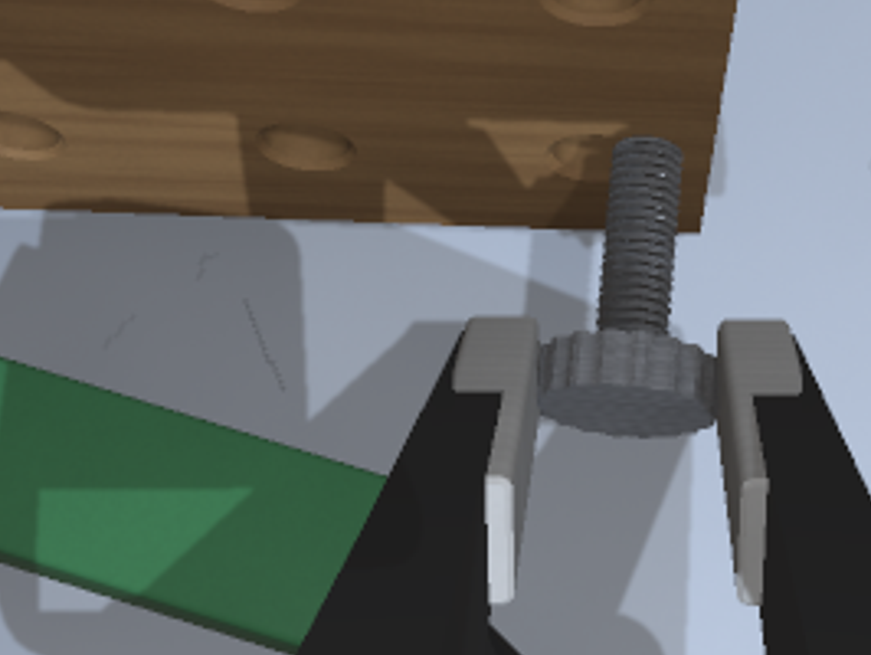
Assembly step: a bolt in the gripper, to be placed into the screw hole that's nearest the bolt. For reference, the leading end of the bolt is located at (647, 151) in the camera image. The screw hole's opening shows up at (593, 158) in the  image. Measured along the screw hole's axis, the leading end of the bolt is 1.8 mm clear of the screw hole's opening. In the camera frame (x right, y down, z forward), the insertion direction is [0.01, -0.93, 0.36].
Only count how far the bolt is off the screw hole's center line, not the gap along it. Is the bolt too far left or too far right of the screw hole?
right

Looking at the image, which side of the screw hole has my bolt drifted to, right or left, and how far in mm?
Right, 6.0 mm

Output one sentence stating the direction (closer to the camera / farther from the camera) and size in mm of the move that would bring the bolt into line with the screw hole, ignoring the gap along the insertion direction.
Move it 5.5 mm farther from the camera.

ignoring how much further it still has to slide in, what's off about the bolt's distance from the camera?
it's too close

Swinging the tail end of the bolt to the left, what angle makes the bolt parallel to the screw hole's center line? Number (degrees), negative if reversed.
-3

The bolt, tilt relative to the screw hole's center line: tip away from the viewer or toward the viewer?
Toward

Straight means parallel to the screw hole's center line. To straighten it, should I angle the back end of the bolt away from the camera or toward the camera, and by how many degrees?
Toward the camera, 2 degrees
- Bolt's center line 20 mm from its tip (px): (633, 321)
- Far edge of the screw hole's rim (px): (593, 178)
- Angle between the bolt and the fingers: 49°
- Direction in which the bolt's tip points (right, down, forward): [0.07, -0.94, 0.33]
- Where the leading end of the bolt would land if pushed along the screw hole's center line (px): (648, 136)
